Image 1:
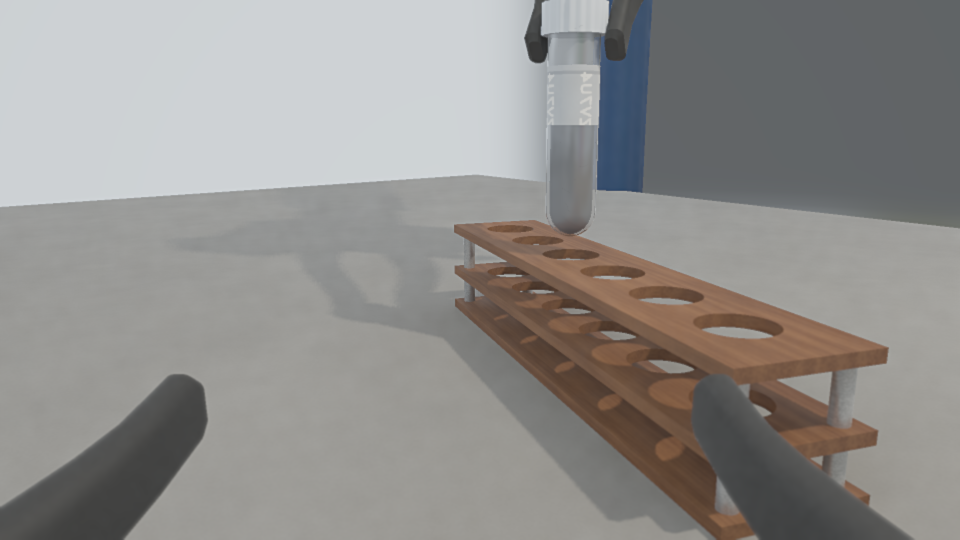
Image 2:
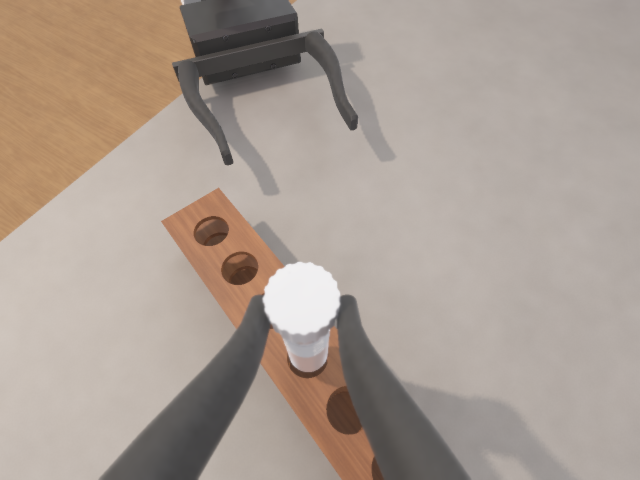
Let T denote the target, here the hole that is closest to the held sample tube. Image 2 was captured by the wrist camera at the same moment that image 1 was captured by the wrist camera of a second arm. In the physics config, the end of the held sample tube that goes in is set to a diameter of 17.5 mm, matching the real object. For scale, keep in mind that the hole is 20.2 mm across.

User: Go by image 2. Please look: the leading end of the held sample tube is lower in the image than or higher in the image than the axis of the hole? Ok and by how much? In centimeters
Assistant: Lower, 0.11 cm
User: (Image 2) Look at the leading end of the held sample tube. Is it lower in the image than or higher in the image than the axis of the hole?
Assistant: Lower
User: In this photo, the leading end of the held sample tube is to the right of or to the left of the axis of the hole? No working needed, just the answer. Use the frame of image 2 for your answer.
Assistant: Right
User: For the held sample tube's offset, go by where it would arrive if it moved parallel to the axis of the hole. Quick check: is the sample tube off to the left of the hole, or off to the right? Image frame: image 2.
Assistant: It's off to the right.
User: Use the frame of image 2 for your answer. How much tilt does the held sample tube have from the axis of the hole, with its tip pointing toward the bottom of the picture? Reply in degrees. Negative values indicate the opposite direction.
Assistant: 0
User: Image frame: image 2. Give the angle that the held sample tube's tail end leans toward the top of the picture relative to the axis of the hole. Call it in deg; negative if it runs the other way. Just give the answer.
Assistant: 0
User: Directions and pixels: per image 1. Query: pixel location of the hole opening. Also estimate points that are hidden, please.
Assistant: (570, 254)
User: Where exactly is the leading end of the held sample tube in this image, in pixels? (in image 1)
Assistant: (569, 235)
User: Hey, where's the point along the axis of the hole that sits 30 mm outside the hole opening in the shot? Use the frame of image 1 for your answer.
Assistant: (572, 169)
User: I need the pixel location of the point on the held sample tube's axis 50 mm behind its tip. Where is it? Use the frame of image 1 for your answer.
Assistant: (573, 90)
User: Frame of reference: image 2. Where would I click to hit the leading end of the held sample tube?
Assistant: (308, 355)
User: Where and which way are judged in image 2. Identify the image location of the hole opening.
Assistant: (307, 356)
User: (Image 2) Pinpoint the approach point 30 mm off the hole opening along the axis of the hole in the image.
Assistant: (305, 340)
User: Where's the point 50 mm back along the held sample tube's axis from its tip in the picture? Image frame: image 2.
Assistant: (305, 324)
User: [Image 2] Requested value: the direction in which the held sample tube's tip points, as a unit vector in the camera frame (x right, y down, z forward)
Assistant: [0.00, 0.49, 0.87]
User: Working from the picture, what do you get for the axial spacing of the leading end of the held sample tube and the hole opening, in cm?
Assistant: 0.66 cm
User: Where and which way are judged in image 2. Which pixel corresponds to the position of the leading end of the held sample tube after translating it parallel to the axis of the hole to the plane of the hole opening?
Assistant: (309, 358)
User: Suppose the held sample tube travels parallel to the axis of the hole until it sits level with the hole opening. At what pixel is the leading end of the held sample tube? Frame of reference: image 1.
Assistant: (569, 253)
